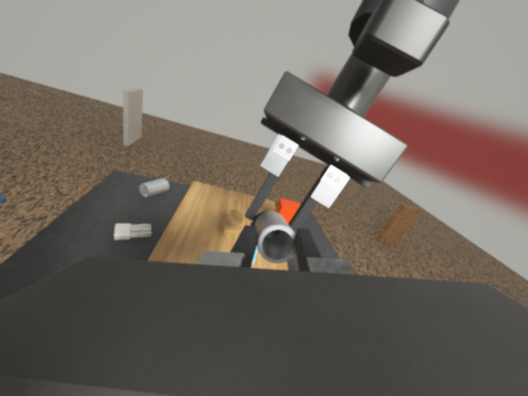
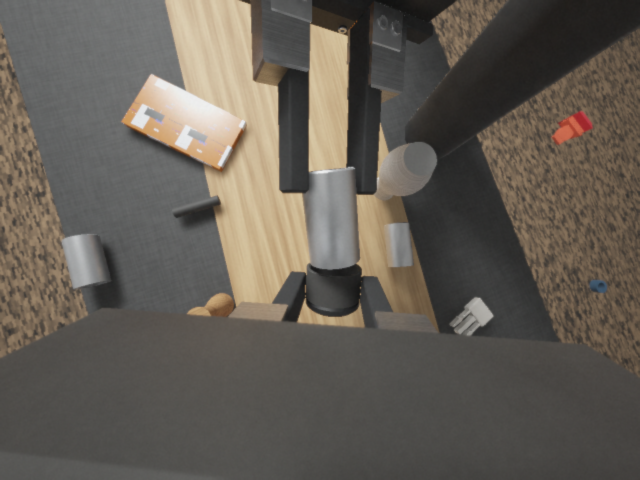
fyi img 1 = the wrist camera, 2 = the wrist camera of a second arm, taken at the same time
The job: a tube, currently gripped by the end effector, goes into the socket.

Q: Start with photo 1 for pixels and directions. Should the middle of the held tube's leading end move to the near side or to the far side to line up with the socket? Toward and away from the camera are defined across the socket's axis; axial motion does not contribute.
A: far side
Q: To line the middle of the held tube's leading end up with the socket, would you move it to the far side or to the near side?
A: far side
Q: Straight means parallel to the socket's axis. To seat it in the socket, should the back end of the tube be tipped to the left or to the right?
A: left
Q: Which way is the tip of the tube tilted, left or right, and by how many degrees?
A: Left, 9 degrees
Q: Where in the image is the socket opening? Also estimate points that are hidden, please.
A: [265, 232]
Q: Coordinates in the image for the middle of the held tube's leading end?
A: [270, 226]
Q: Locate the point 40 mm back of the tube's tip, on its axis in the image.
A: [275, 240]
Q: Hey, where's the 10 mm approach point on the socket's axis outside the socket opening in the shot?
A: [265, 235]
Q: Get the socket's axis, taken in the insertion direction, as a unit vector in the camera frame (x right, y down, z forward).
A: [0.08, -0.12, 0.99]
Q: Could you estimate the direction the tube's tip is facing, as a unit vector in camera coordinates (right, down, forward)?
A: [-0.07, -0.13, 0.99]
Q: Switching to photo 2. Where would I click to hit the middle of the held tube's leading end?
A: [334, 259]
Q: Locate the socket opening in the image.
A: [334, 266]
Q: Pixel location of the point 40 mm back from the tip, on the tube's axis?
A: [328, 188]
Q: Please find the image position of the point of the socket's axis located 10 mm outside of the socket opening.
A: [335, 251]
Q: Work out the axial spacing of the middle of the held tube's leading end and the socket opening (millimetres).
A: 7.9 mm
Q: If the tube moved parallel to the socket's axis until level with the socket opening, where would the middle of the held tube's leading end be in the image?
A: [334, 272]
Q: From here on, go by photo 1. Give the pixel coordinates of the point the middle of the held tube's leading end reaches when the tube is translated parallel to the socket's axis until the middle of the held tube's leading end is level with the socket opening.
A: [270, 224]
